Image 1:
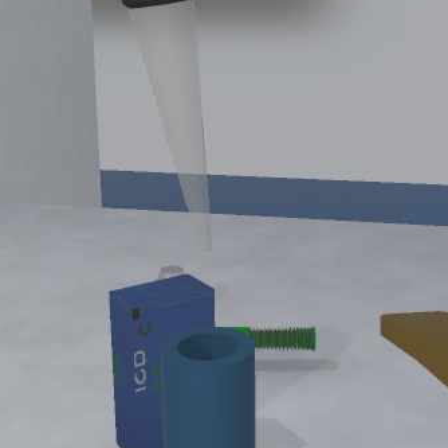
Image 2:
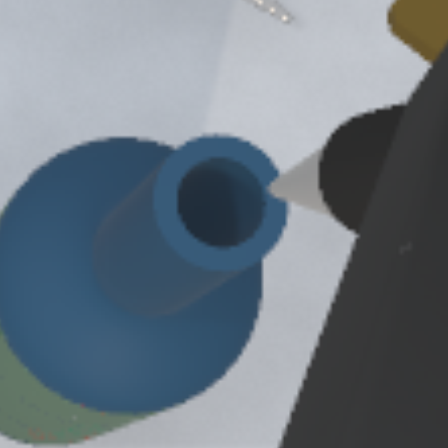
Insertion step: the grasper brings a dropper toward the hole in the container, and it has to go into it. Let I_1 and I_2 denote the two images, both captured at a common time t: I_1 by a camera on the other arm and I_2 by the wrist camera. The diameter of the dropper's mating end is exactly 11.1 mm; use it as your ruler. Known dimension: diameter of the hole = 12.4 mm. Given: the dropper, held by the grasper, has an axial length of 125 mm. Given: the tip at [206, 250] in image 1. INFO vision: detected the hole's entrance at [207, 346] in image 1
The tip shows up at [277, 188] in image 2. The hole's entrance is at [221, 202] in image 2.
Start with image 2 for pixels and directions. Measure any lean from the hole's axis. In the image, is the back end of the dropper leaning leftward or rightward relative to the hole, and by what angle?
Leftward, 2°
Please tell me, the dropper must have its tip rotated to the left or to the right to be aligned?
To the left.
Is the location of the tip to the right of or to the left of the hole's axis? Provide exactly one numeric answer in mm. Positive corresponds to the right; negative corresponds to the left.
2.1
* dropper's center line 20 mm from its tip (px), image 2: [316, 183]
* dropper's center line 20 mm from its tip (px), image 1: [187, 148]
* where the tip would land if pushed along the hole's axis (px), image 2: [235, 218]
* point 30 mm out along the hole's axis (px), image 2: [281, 155]
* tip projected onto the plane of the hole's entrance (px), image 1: [208, 352]
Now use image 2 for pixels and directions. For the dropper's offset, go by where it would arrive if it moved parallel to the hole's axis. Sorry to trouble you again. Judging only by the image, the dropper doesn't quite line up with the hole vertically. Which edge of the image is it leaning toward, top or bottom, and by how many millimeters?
Bottom, 2.0 mm
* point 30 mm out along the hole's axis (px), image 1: [205, 199]
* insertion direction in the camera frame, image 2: [-0.41, 0.21, 0.89]
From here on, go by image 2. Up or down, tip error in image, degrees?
Up 10°
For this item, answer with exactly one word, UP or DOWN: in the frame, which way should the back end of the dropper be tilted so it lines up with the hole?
UP
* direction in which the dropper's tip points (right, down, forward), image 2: [-0.37, 0.05, 0.93]
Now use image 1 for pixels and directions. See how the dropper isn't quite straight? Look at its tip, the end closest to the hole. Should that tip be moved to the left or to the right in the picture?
Left
